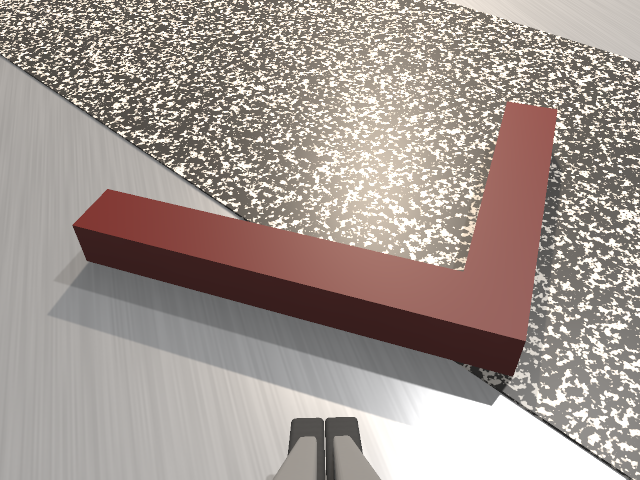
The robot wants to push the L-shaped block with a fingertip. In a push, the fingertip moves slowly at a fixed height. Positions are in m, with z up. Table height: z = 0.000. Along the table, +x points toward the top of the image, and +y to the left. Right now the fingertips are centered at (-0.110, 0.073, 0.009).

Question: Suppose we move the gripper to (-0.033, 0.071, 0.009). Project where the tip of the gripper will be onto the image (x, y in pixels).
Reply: (331, 227)

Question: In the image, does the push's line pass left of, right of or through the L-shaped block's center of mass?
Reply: Left of it

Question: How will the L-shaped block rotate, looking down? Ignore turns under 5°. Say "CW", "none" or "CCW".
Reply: CW
